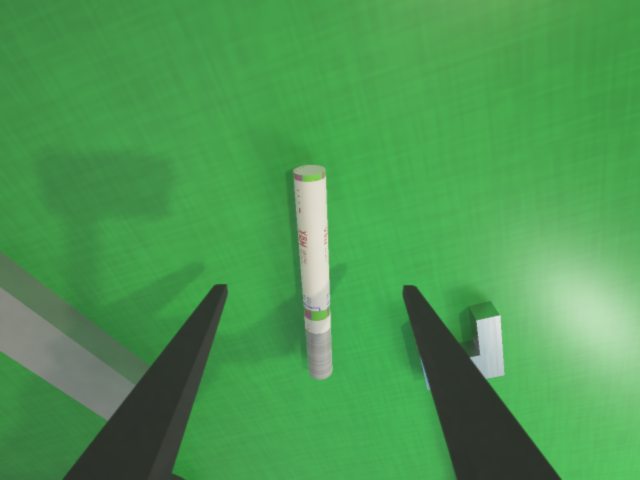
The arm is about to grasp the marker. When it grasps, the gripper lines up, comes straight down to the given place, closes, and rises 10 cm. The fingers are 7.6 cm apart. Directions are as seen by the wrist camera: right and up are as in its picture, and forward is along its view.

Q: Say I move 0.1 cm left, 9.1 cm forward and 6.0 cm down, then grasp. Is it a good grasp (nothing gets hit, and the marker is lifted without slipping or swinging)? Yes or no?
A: Yes

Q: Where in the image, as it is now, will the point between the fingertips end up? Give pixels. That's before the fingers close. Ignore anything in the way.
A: (315, 359)

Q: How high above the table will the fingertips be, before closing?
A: 0.3 cm

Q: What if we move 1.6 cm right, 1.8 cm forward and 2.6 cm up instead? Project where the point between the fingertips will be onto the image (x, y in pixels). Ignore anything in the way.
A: (349, 229)

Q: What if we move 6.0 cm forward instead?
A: (316, 275)
